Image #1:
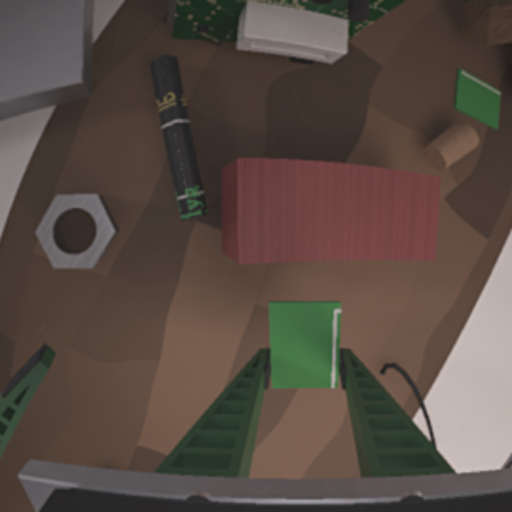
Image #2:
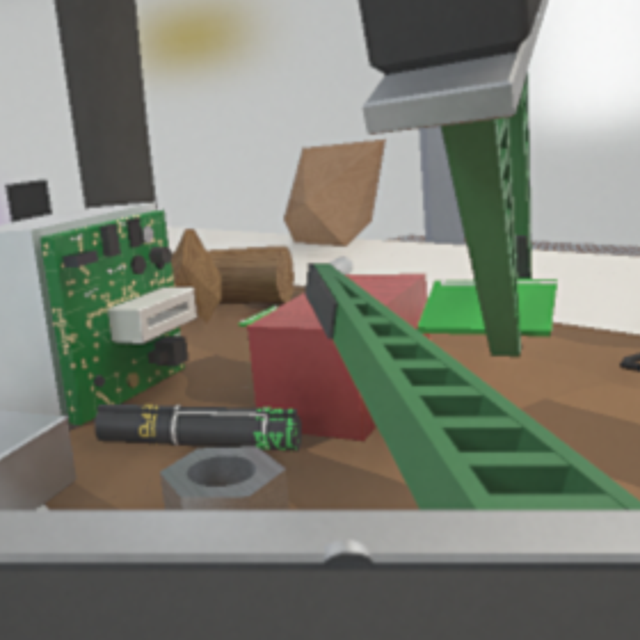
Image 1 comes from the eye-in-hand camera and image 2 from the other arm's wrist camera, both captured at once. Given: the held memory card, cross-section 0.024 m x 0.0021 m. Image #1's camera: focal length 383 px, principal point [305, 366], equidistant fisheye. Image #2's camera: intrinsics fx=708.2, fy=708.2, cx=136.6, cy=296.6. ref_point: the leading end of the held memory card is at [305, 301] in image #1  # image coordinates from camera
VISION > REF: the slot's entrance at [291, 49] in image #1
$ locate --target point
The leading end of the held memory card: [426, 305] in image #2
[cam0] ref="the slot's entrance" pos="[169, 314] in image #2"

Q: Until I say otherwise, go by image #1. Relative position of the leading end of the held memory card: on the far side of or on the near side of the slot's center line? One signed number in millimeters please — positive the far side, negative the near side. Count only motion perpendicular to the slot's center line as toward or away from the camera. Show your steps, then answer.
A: Image #1: leading end at [305, 301], slot at [291, 49]
Image #2: leading end at [426, 305], slot at [169, 314]
Let g be the gap along the axis, d the offset away from image #1's camera, and s the offset to the right in image #1
s ≈ 8.9 mm
In image #1 it looks 78.1 mm out along the axis: 0.91 g + 0.41 d - 0.01 s = 78.1
In image #2 it looks -5.0 mm across the axis (down is positive): 0.82 d - 0.57 s = -5.0
Solving: g = 85.9 mm, d = 0.1 mm
So: +0.1

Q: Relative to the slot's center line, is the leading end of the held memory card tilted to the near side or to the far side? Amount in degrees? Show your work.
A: Leading end at [305, 301]
30 mm back along its center line: [305, 382]
If it were straight, that would be at [300, 383]
The difference has a component of 0.8 px to the far side
At about 1.19 px/mm, that's 0.8 / 1.19 = 0.7 mm
Its tail end leans asin(0.7 / 30) = 1° that way, so its leading end points to the near side
So: near side, 1°

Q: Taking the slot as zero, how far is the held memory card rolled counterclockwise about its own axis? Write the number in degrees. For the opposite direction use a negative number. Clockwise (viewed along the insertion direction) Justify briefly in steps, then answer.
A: Across its leading end, its midline runs from [269, 302] to [340, 302]
Matched to the slot, that would run from [270, 305] to [337, 298]
So it's rolled about 21° counterclockwise
So: +21

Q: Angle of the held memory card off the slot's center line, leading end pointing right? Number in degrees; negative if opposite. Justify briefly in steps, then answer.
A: Leading end at [305, 301]
30 mm back along its center line: [305, 382]
If it were straight, that would be at [300, 383]
The difference has a component of 4.5 px right
At about 2.77 px/mm, that's 4.5 / 2.77 = 1.6 mm
Its tail end leans asin(1.6 / 30) = 3° that way, so its leading end points left
So: -3
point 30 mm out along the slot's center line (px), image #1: [286, 132]
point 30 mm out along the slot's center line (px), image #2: [243, 316]
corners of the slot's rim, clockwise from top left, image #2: [148, 318], [188, 301], [189, 310], [149, 327]
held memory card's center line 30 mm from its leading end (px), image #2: [545, 306]
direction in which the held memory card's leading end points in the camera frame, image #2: [-0.82, 0.00, 0.58]
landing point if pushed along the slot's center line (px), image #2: [181, 301]
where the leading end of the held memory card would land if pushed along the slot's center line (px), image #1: [319, 51]
